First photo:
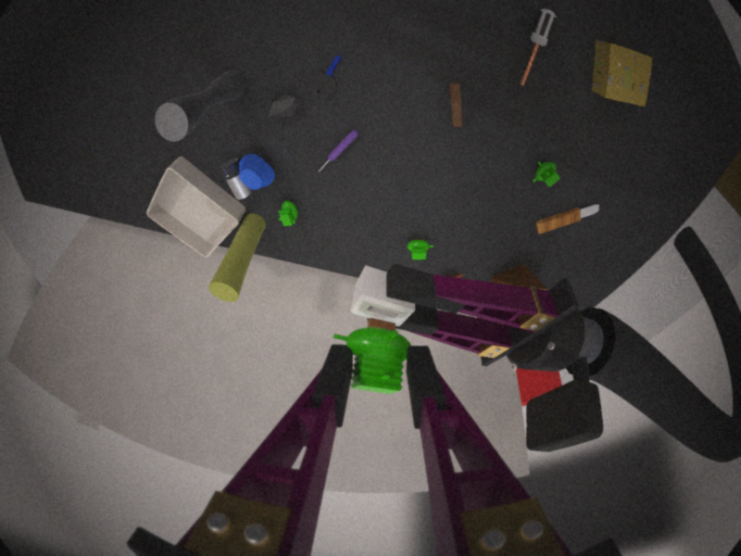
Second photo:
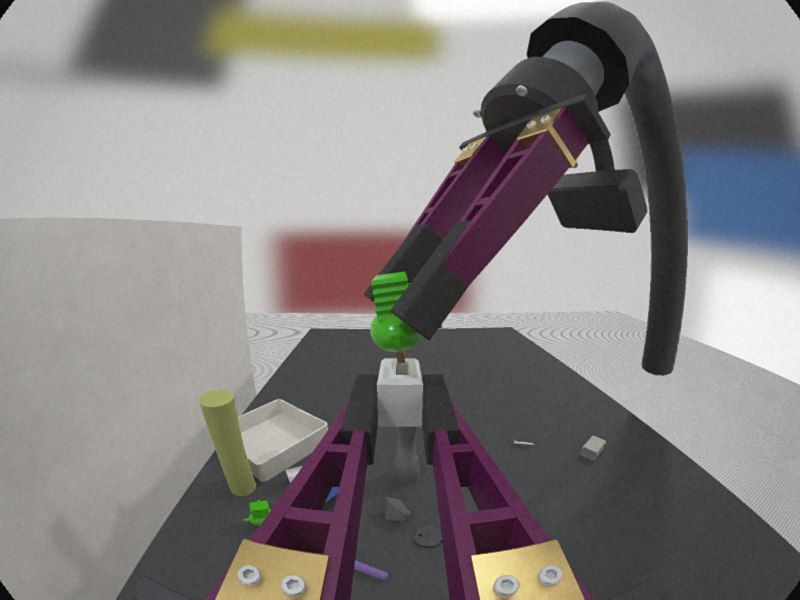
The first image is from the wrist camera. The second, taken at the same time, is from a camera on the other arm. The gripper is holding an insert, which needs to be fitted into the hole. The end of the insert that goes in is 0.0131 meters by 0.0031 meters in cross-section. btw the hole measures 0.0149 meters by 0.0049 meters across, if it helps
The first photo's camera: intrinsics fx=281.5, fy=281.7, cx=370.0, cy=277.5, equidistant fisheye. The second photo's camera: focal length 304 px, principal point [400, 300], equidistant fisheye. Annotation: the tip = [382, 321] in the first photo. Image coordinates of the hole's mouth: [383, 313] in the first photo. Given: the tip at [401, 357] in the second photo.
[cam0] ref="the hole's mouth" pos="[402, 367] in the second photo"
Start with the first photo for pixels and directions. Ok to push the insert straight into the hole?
No. Tilt the insert's back end 8° closer to the camera, pivoting on its tip. Then push it straight in.
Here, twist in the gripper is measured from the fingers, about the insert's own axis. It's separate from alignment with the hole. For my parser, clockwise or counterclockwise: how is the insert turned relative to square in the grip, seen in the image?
clockwise
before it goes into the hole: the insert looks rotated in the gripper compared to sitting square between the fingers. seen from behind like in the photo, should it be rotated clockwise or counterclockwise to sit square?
counterclockwise
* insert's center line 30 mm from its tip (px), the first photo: [376, 382]
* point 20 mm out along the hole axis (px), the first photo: [379, 350]
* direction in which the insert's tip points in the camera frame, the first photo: [0.10, -0.85, 0.52]
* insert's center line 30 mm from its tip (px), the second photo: [390, 284]
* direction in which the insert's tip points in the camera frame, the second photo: [0.14, 0.98, 0.17]
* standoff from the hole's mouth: 4.4 mm
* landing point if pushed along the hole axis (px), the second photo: [401, 367]
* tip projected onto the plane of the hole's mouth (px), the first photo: [382, 313]
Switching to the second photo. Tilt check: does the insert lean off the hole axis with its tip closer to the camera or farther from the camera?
farther
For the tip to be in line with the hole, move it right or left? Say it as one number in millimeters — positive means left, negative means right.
-0.2
